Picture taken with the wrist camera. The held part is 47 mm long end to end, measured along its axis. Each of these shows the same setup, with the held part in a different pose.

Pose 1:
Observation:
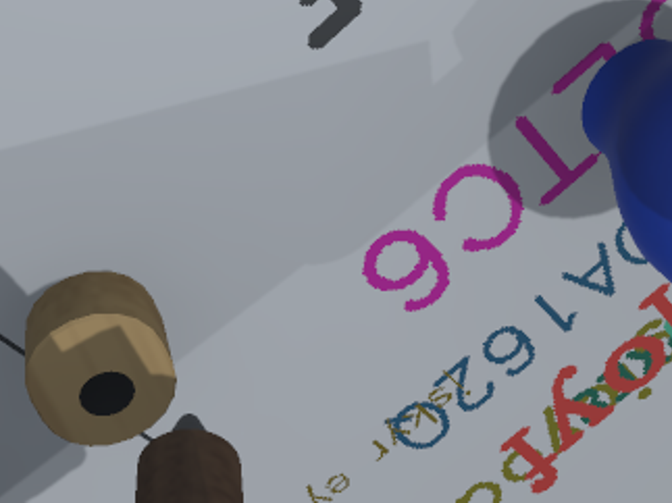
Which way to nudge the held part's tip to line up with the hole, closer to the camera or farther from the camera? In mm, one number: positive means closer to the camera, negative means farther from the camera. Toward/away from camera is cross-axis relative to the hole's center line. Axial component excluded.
4.4
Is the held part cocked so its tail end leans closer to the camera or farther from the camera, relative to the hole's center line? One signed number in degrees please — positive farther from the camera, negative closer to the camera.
1
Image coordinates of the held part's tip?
(189,421)

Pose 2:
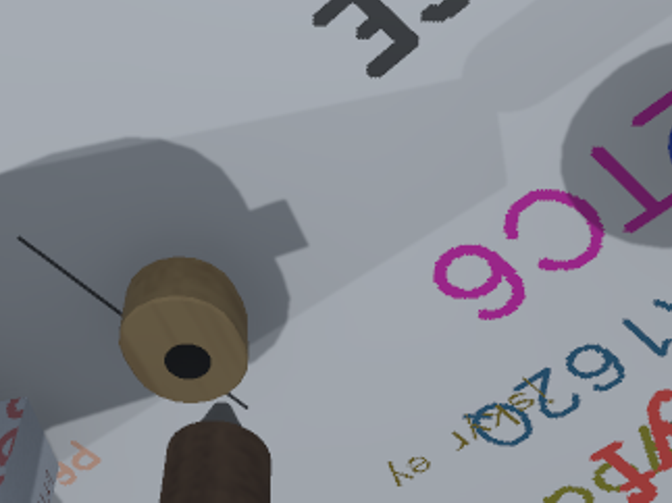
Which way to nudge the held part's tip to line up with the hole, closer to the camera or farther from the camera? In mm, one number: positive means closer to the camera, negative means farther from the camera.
-10.8
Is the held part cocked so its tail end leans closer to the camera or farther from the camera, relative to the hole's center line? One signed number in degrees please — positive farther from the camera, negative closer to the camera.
2
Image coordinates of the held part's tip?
(222,408)

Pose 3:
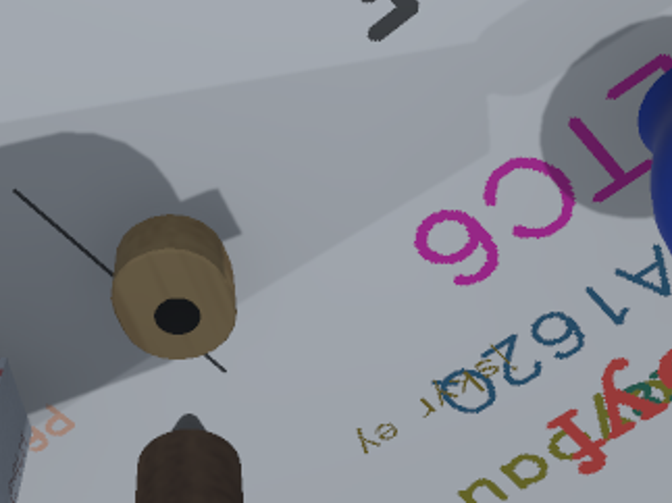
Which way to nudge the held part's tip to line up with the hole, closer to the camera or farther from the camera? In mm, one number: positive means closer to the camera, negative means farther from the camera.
-2.3
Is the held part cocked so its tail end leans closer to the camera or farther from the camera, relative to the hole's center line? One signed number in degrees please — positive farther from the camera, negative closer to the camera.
0
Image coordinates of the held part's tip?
(189,421)

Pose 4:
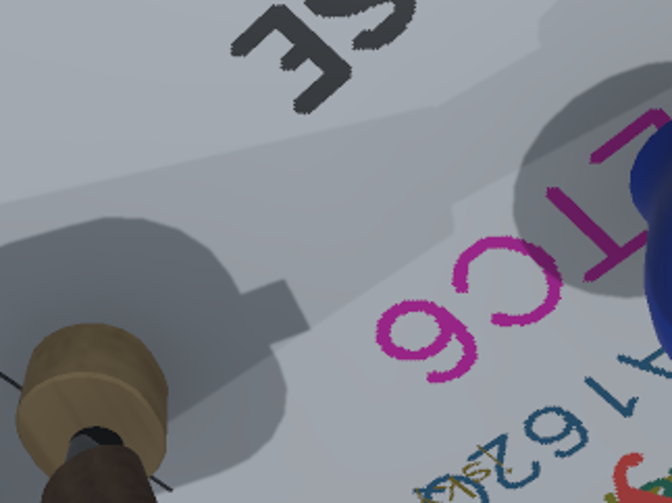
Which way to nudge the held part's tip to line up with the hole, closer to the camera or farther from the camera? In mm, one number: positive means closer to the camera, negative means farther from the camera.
-3.7
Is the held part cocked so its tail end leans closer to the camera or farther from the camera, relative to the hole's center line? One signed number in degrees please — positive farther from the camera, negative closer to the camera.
-4
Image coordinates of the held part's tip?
(79,443)

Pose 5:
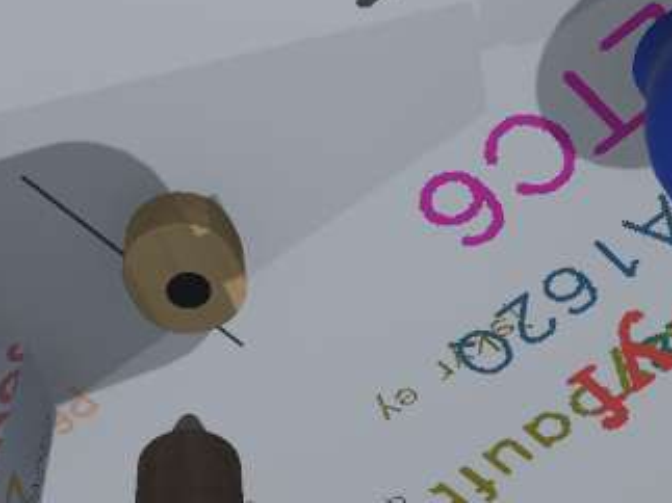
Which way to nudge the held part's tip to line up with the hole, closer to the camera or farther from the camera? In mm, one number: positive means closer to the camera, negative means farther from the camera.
0.0
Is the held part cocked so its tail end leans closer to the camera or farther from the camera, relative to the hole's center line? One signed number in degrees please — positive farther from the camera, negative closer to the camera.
0
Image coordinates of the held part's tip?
(189,421)

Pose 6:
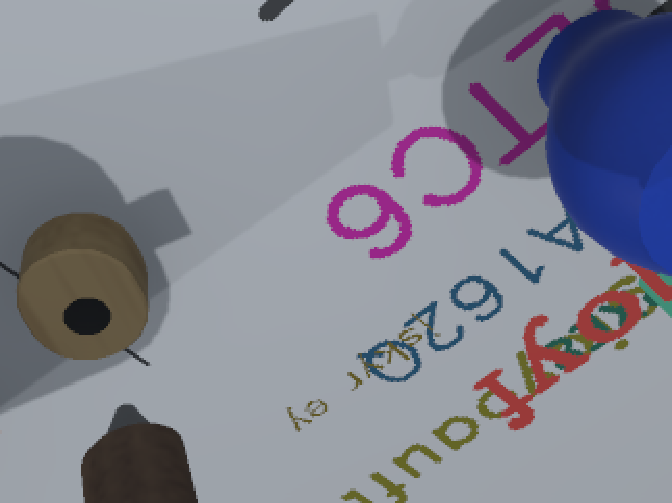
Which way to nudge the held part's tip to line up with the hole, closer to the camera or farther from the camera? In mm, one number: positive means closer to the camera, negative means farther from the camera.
-3.5
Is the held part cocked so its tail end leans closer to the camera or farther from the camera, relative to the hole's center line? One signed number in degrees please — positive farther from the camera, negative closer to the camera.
3
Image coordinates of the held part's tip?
(125,411)

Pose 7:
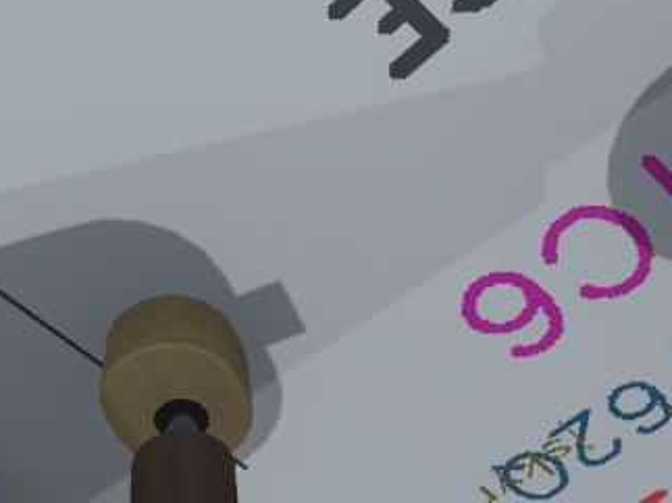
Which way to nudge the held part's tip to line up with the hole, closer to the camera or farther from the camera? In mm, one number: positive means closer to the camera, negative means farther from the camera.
0.1
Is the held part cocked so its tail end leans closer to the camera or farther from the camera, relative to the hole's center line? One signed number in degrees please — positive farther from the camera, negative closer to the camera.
0
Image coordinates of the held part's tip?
(182,422)

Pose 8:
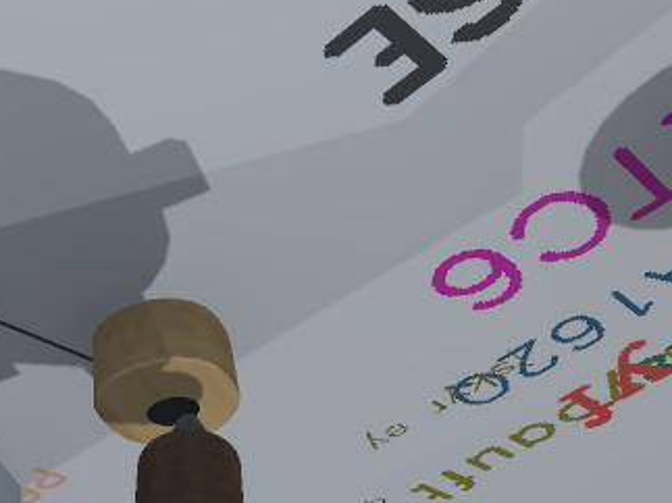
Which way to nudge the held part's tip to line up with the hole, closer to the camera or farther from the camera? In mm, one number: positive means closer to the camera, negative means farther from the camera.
-3.3
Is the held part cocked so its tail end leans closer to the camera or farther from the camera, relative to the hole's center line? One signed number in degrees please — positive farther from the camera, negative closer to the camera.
-15
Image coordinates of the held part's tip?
(189,421)
